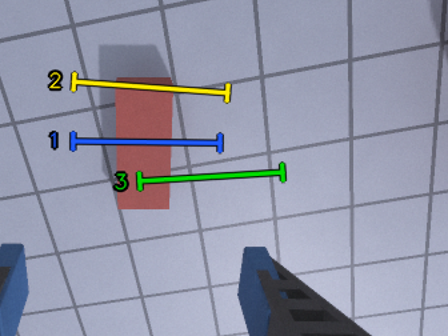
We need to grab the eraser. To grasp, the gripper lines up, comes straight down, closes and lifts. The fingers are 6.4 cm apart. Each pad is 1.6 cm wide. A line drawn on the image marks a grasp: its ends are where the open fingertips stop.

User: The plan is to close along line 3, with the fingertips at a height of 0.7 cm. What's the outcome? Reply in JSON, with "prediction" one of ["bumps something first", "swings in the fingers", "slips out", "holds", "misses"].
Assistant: {"prediction": "bumps something first"}
